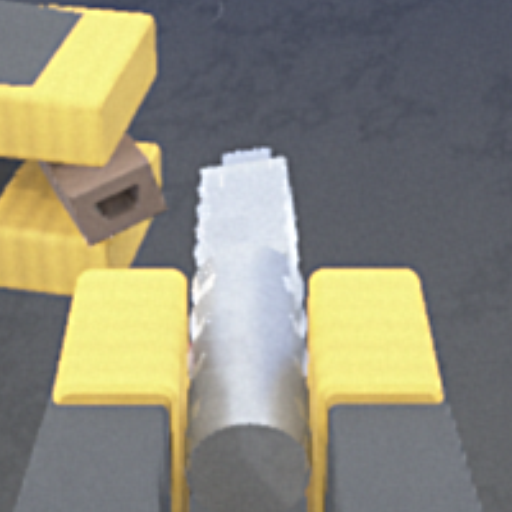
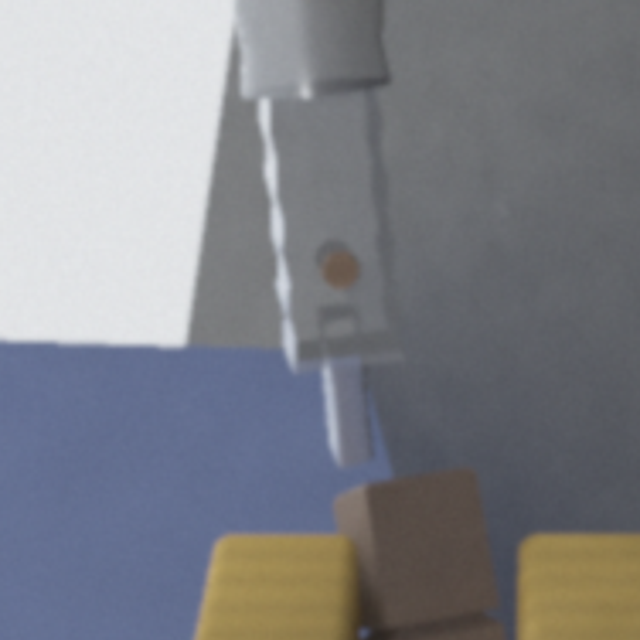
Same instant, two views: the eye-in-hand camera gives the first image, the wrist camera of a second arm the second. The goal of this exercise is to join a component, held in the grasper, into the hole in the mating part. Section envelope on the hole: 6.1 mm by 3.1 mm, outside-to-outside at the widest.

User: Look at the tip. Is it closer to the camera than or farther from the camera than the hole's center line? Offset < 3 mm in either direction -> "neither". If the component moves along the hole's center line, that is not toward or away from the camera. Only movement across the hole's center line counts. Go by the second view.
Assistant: Farther

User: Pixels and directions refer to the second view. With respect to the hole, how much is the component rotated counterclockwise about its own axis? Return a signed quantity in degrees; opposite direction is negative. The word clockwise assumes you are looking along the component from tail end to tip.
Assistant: -8

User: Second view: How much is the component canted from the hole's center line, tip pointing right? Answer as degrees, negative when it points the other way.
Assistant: -4

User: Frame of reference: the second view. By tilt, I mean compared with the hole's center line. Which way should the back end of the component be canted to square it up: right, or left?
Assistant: It should be canted left.

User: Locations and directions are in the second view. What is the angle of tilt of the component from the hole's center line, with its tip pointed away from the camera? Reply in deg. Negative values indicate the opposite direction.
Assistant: +22
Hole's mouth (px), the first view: (119, 204)
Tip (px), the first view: (248, 161)
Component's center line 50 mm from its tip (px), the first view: (248, 430)
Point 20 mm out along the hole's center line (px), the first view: (171, 275)
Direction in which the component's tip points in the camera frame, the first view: [0.00, -0.38, 0.93]
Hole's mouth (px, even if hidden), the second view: (401, 481)
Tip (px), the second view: (353, 455)
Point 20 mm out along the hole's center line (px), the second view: (353, 195)
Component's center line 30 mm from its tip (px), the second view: (314, 63)
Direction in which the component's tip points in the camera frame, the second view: [0.09, 0.98, 0.18]
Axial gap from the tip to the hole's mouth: 3 mm
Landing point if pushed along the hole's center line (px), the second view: (360, 499)
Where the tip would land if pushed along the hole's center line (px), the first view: (238, 151)
